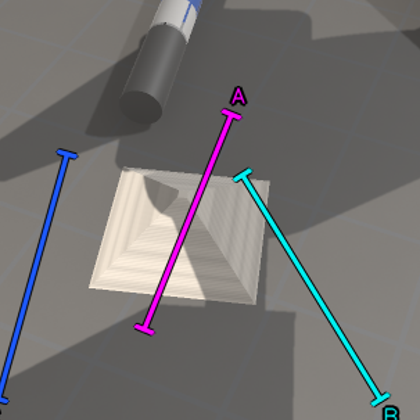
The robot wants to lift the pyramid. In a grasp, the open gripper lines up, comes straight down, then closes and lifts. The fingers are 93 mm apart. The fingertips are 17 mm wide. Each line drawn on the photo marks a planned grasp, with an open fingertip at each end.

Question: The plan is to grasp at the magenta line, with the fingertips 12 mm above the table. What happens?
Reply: It slips out of the fingers as they lift.
